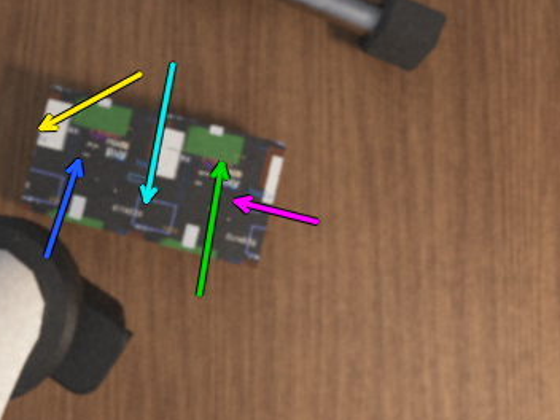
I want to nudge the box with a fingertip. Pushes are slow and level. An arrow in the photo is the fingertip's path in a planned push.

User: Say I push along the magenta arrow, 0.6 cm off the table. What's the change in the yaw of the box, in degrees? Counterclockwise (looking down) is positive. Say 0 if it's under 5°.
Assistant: 0
